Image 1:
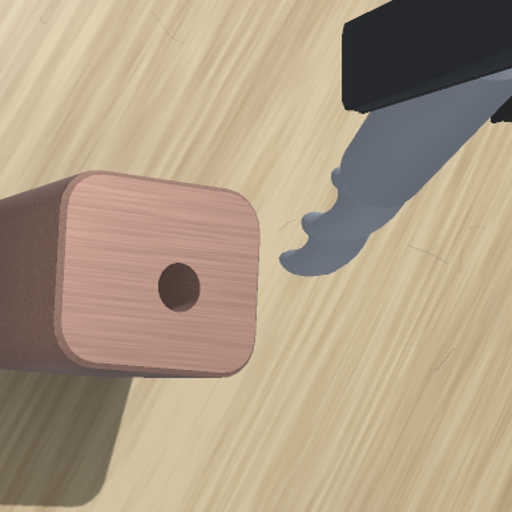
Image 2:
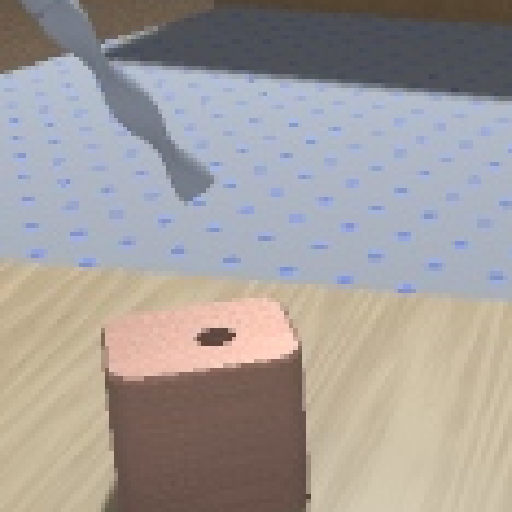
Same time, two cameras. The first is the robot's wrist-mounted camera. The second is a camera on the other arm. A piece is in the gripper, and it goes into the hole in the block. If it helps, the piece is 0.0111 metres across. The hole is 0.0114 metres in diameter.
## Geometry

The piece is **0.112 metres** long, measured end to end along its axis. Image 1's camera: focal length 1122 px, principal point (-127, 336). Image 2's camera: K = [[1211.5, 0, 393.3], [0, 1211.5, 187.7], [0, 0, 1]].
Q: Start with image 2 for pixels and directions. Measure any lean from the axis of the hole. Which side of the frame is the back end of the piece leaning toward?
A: Left

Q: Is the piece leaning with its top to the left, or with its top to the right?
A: Top to the left

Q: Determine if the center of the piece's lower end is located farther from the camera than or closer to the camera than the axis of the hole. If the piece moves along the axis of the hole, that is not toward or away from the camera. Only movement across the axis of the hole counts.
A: Farther

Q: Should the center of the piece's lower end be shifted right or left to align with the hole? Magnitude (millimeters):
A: Right, 0.9 mm

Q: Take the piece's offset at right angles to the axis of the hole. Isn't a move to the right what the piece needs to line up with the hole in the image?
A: Yes

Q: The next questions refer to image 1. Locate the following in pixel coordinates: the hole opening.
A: (179, 287)

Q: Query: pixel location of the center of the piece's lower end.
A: (308, 262)

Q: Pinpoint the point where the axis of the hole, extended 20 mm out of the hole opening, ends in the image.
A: (235, 280)

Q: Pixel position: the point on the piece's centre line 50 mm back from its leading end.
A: (363, 193)

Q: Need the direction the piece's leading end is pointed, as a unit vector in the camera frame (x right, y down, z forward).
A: [0.21, 0.14, 0.97]

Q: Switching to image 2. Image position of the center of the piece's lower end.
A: (200, 191)

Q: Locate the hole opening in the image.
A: (215, 336)

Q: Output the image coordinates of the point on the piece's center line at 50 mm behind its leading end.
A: (82, 43)

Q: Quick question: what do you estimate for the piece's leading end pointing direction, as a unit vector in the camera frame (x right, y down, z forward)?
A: [0.55, 0.76, 0.33]

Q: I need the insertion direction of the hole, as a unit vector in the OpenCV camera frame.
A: [0.02, 0.95, 0.32]

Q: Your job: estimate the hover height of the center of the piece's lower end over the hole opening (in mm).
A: 42.7 mm

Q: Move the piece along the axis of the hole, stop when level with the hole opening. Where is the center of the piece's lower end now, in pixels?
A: (212, 334)

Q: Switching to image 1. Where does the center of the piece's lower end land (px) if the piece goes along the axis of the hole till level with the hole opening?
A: (176, 279)
